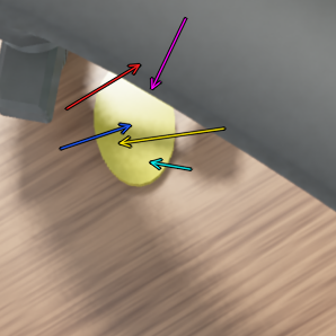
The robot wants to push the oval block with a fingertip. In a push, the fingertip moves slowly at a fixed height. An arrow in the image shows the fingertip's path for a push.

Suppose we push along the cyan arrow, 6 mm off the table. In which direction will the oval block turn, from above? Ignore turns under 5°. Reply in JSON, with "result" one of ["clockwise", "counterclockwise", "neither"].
{"result": "clockwise"}
